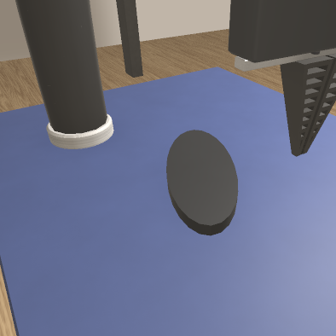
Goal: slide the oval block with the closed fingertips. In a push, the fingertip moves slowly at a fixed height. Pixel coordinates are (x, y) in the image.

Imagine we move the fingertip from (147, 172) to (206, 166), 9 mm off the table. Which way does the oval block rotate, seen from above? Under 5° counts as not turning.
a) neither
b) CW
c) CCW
b
